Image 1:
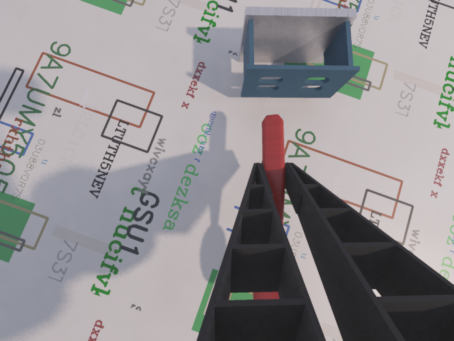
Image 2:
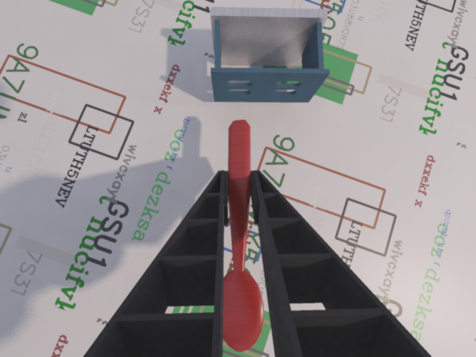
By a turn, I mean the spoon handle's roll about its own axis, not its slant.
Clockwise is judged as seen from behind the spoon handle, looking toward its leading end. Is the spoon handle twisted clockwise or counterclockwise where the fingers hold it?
counterclockwise

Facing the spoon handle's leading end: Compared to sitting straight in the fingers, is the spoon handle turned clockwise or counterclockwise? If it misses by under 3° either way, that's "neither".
clockwise

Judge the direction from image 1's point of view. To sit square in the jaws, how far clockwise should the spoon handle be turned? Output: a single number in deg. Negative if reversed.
21
